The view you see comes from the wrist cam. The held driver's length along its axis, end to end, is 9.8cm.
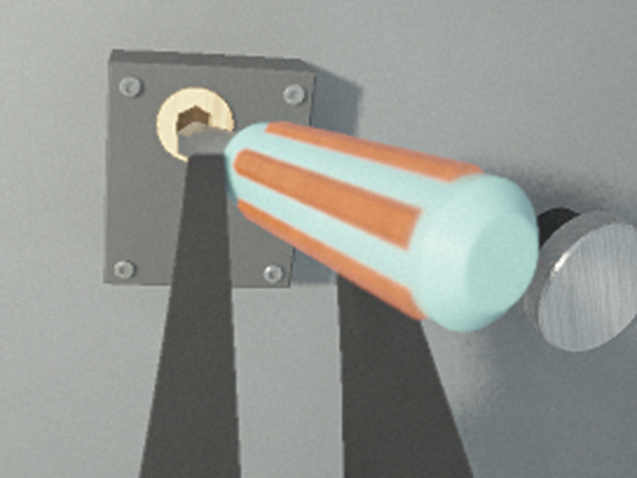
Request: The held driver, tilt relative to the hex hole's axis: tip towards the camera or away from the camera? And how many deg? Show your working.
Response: Tip at [193, 141]
50 mm back along its center line: [290, 179]
If it were straight, that would be at [213, 238]
The difference has a component of 34.9 px towards the camera
At about 5.91 px/mm, that's 34.9 / 5.91 = 5.9 mm
Its back end leans asin(5.9 / 50) = 7° that way, so its tip points away from the camera
Answer: 7 deg away
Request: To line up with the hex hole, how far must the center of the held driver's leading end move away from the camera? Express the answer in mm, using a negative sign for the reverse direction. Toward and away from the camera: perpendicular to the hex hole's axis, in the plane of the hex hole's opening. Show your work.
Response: Tip at [193, 141], hex hole at [195, 125]
Gap along the axis ≈ 13.5 mm
Pushed straight in, it lands at [190, 125]
Its miss has a component of 1.6 px towards the camera
Scale that way ≈ 3.97 px/mm
Offset = 1.6 / 3.97 = 0.4 mm
Answer: 0.4
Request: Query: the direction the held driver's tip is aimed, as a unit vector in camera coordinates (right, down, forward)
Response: [-0.26, -0.16, 0.95]
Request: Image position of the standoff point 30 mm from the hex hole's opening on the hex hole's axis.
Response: [204, 166]
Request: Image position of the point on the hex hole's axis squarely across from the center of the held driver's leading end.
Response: [199, 142]
